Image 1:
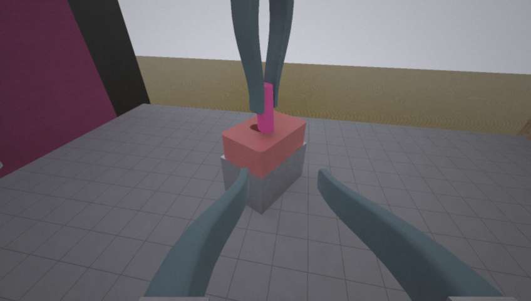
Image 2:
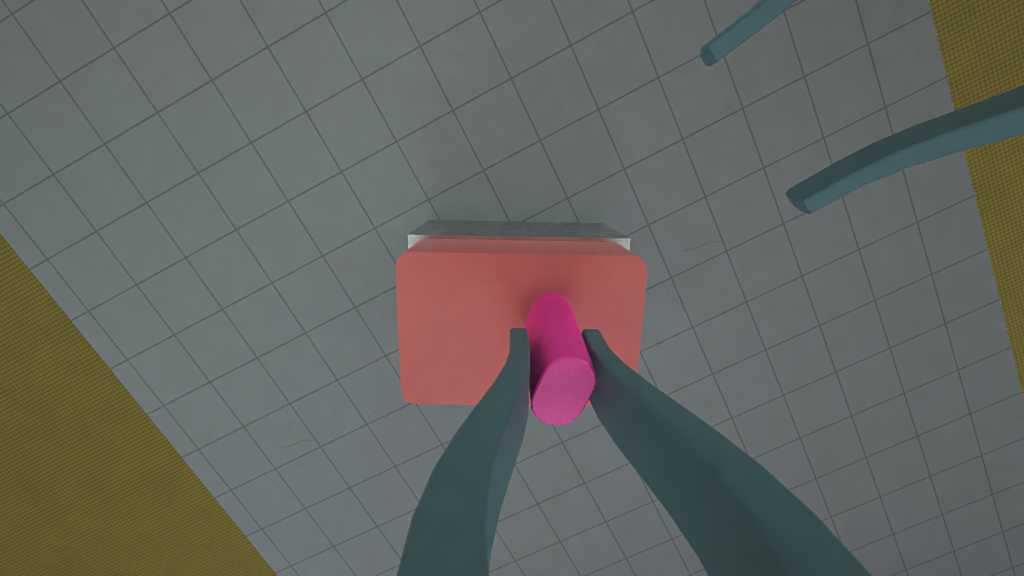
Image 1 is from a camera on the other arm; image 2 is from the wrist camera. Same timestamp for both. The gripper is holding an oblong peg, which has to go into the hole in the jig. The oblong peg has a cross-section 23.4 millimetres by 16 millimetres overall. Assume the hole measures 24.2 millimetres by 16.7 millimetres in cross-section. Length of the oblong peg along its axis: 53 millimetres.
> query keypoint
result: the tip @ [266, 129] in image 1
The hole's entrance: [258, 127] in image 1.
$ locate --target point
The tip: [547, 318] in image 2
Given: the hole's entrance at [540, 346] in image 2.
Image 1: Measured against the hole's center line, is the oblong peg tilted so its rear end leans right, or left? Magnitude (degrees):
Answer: 4° left

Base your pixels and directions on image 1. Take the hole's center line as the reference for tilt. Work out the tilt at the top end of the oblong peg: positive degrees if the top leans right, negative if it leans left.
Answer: -4°

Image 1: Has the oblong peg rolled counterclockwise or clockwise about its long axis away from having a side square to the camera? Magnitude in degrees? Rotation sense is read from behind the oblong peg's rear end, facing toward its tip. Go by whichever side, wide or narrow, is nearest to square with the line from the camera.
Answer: 29° counterclockwise

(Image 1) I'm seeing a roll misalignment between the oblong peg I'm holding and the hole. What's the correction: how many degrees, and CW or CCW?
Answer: 21° CCW

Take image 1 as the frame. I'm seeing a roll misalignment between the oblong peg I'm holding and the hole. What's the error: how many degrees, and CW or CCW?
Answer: 21° CW

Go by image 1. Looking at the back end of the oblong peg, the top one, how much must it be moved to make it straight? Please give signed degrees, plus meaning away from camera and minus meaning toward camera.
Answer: -3°

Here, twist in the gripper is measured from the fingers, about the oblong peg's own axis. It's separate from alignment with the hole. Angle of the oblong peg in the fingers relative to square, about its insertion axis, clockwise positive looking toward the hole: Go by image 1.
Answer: +21°

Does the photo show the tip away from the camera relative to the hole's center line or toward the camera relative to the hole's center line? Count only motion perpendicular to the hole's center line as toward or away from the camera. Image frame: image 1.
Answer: Toward

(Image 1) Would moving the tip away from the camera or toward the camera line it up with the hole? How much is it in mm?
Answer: 10.1 mm away
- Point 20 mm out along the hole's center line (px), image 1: [258, 113]
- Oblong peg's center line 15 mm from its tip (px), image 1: [265, 117]
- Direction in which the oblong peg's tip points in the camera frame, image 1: [0.06, 0.86, 0.51]
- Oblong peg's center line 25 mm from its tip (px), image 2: [553, 347]
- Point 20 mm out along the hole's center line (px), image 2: [544, 367]
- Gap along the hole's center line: 3.1 mm
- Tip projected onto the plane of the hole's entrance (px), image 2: [546, 315]
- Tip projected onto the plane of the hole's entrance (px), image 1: [266, 131]

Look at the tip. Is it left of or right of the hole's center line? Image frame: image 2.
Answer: Right

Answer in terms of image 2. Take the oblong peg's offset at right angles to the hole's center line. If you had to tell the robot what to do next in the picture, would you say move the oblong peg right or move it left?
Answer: I'd say move it left.
